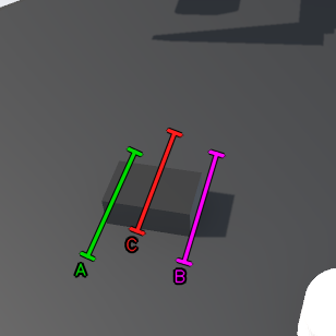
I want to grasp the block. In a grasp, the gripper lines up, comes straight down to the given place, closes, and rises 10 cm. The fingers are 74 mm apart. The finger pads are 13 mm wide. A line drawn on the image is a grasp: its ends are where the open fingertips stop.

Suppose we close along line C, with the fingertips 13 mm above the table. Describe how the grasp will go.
It's held firmly, and lifts cleanly.
